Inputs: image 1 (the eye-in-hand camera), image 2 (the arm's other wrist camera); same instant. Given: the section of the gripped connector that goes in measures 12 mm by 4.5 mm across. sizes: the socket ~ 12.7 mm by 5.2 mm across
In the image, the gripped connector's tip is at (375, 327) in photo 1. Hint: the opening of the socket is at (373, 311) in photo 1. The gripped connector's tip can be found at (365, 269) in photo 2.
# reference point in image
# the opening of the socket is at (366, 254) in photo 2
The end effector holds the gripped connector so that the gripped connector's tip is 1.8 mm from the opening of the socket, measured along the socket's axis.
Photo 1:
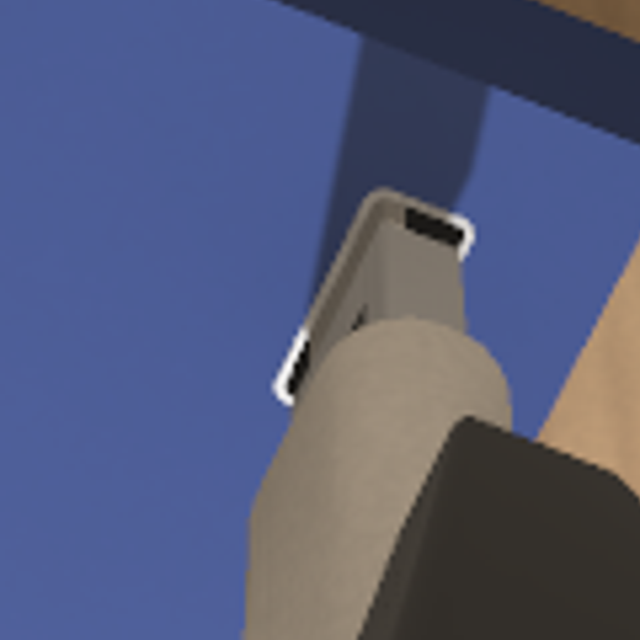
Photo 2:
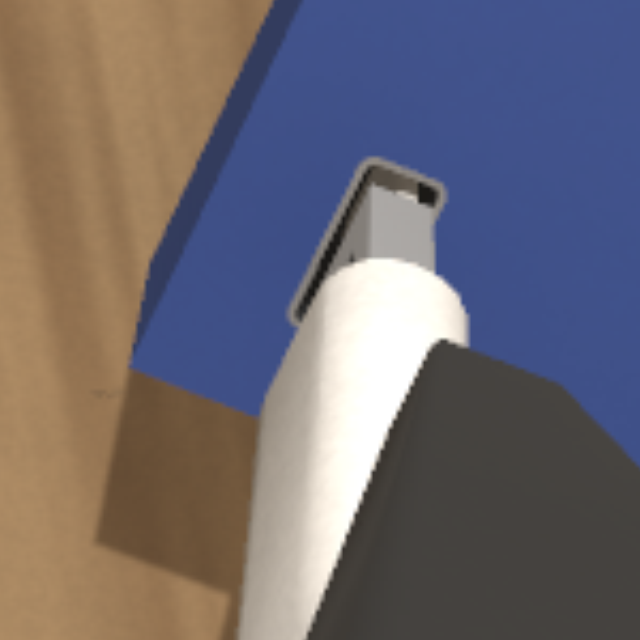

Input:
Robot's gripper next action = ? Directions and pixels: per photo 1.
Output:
It's lined up and straight, so slide it straight in.
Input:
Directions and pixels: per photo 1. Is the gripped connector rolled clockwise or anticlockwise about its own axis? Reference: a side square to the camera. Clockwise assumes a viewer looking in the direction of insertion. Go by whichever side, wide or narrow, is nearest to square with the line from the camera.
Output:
clockwise
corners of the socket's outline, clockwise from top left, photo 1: (377, 194), (468, 229), (370, 425), (280, 391)
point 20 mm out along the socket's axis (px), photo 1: (380, 536)
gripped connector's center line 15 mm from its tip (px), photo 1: (379, 495)
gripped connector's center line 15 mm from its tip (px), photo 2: (361, 399)
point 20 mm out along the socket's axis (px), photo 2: (361, 429)
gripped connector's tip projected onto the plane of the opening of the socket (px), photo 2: (365, 255)
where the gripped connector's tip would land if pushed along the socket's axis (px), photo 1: (374, 309)
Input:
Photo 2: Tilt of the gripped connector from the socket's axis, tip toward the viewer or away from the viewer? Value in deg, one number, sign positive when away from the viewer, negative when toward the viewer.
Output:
0
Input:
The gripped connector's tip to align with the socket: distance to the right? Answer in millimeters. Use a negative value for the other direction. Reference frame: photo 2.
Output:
0
